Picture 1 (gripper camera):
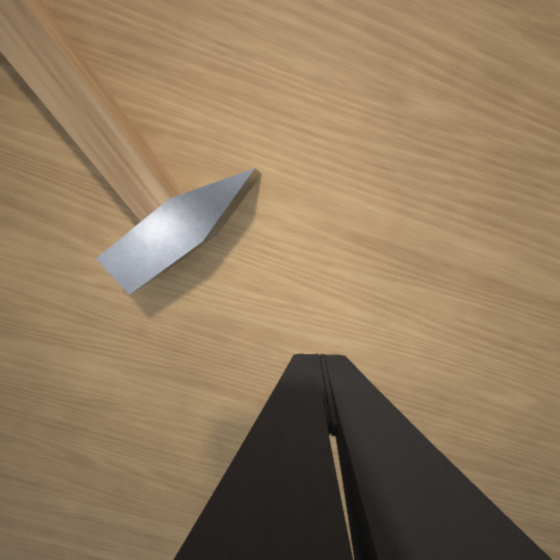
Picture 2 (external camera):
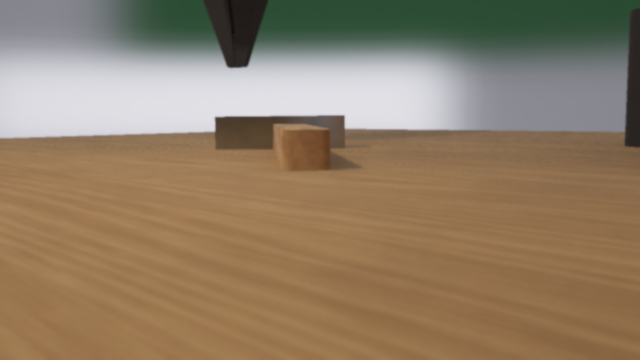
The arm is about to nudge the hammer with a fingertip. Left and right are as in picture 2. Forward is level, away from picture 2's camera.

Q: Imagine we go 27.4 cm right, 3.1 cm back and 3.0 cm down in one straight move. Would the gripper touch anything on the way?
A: No.
